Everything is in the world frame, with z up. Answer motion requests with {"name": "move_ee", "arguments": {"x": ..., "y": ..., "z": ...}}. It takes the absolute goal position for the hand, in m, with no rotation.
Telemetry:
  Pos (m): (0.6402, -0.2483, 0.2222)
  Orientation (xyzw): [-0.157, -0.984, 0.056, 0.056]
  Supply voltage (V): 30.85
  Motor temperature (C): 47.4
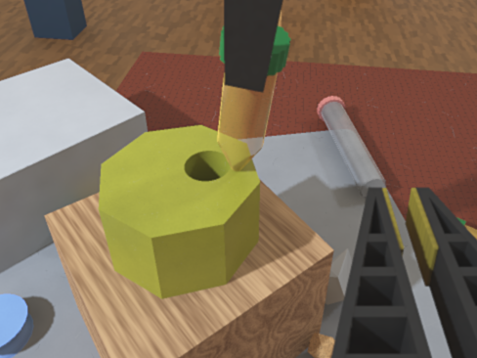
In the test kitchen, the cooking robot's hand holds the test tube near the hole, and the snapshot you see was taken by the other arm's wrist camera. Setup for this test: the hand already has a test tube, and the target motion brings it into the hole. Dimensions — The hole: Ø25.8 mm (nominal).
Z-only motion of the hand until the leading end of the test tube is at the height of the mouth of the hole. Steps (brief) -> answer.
Now at (0.6402, -0.2483, 0.2222)
Move by (0.0000, 0.0000, -0.0006)
x: 0.6402 + 0.0000 = 0.6402
y: -0.2483 + 0.0000 = -0.2483
z: 0.2222 - 0.0006 = 0.2216
Answer: {"name": "move_ee", "arguments": {"x": 0.6402, "y": -0.2483, "z": 0.2216}}
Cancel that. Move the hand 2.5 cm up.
{"name": "move_ee", "arguments": {"x": 0.6402, "y": -0.2483, "z": 0.2472}}
